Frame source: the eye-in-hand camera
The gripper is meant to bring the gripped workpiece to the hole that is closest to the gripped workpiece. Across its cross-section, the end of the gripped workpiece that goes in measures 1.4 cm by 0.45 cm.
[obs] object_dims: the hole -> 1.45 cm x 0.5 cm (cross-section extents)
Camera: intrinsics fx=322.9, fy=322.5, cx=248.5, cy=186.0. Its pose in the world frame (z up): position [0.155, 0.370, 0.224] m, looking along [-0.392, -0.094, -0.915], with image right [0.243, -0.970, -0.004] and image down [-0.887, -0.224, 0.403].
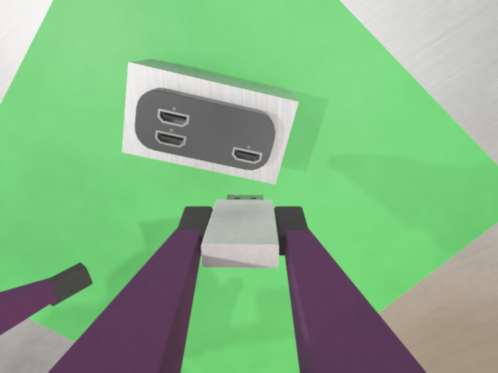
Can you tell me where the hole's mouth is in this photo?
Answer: (246, 155)

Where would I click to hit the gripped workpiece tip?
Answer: (245, 200)

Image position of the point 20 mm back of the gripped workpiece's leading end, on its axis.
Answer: (243, 220)

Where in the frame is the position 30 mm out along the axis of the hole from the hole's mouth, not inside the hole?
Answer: (246, 176)

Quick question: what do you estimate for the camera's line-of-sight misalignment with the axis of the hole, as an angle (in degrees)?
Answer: 18

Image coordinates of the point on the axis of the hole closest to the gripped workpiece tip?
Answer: (245, 201)

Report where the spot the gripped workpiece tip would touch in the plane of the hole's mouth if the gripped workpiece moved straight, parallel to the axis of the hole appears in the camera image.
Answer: (246, 154)

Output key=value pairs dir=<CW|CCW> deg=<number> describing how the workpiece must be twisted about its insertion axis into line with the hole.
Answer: dir=CW deg=13

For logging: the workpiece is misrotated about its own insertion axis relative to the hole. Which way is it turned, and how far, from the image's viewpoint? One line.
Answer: counterclockwise 13 degrees

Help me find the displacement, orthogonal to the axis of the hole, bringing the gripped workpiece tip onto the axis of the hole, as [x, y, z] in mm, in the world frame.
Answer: [-0.8, -0.1, 0.0]

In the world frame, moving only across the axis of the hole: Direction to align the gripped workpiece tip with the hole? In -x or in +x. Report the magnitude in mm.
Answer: 1 mm -x

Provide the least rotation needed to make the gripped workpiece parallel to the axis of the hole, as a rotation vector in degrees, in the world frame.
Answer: [2, -5, 0]

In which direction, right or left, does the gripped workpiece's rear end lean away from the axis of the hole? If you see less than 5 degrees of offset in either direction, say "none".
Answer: none

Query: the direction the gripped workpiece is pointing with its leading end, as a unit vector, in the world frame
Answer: [-0.09, -0.04, -0.99]

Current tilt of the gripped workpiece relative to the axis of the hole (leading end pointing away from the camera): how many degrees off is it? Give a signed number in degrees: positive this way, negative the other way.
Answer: +6

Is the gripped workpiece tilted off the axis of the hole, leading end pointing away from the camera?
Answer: Yes

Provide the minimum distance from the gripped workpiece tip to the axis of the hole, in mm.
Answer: 1
